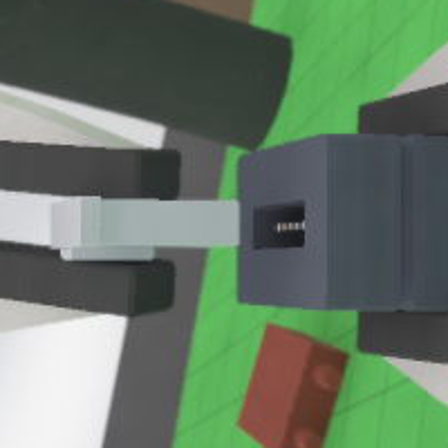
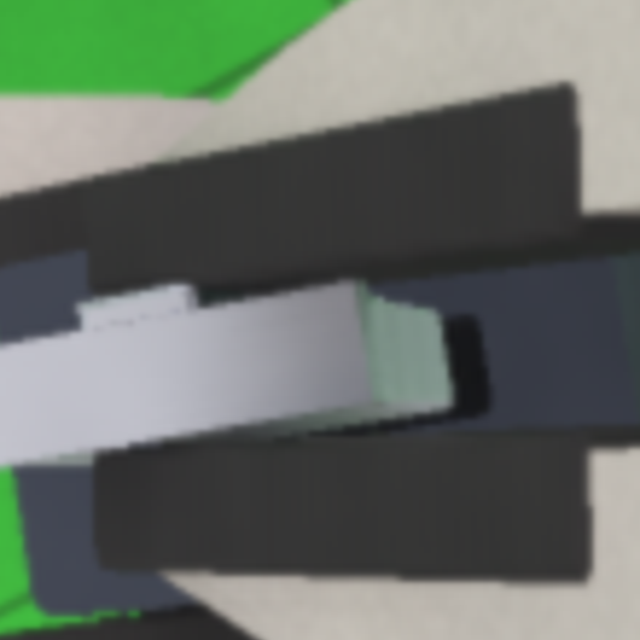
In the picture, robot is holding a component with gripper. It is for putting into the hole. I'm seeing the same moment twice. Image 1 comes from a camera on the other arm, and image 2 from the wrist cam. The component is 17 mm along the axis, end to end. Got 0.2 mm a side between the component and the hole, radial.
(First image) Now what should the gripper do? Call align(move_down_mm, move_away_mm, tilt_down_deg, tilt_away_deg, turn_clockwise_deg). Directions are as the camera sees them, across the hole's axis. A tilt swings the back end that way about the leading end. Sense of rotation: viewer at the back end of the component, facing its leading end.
align(0.0, 0.0, 0, 0, 0)
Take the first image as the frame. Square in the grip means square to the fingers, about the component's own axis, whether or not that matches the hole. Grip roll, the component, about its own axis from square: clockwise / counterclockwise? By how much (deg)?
Counterclockwise, 8°
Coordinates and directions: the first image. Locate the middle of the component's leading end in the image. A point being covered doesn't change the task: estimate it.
[218, 225]
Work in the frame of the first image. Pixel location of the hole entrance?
[277, 226]
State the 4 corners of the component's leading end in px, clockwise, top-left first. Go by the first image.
[197, 207], [241, 200], [241, 245], [197, 247]
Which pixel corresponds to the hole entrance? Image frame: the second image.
[304, 394]
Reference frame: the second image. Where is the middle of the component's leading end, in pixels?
[263, 390]
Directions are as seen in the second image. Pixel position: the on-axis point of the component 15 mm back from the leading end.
[159, 380]
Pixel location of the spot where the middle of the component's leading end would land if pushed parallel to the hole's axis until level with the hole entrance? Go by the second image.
[304, 393]
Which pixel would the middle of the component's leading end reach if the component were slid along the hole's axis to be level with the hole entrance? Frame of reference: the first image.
[277, 226]
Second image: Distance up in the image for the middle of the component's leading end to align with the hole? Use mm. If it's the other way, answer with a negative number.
0.0
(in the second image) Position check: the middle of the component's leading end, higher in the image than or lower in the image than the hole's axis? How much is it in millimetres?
0.0 mm
